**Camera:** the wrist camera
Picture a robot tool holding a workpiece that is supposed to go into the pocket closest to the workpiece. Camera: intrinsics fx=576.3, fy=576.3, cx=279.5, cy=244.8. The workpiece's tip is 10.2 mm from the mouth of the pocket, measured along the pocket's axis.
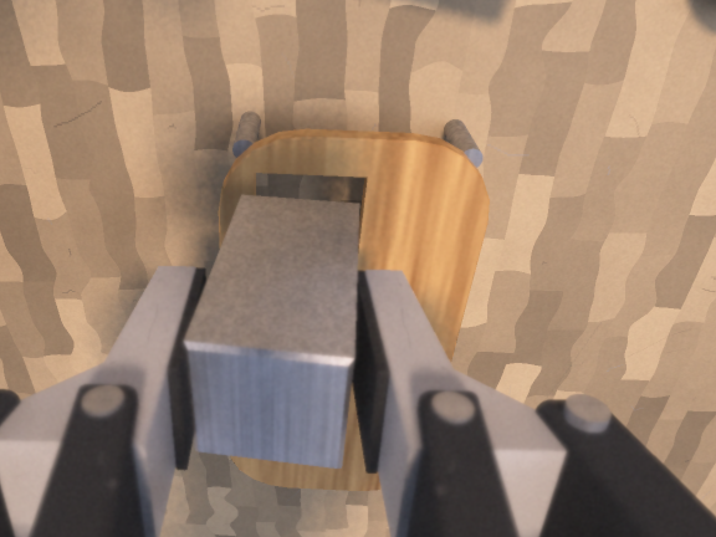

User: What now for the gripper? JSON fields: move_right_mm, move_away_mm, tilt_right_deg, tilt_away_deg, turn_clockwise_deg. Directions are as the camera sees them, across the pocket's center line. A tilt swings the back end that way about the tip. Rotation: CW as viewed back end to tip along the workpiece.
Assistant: {"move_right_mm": 1.9, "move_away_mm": 0.6, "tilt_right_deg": 5, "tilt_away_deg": 0, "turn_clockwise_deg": 1}
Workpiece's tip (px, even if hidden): (298, 246)
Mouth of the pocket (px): (307, 223)
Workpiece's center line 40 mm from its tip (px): (270, 391)
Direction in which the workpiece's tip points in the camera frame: [0.13, -0.54, 0.83]
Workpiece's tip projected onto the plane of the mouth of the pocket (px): (299, 221)
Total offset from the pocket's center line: 2.0 mm
